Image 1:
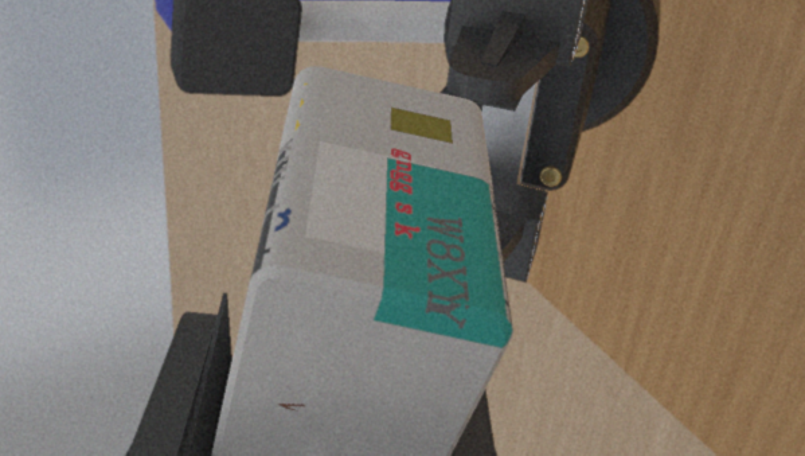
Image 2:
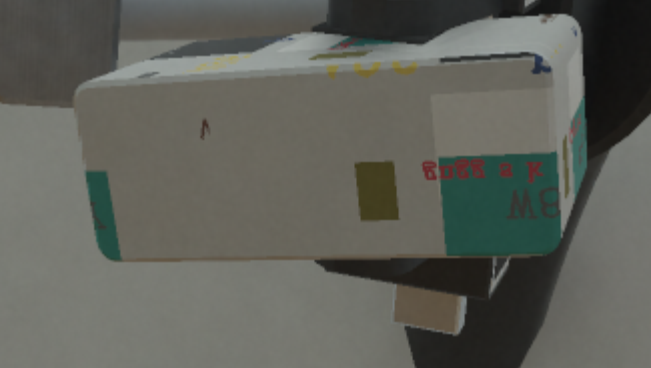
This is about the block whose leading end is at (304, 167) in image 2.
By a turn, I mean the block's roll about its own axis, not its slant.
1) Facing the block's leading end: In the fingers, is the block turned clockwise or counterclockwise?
Counterclockwise

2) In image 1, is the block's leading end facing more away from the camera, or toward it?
Away

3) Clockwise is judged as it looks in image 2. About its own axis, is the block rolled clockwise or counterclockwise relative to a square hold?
Counterclockwise
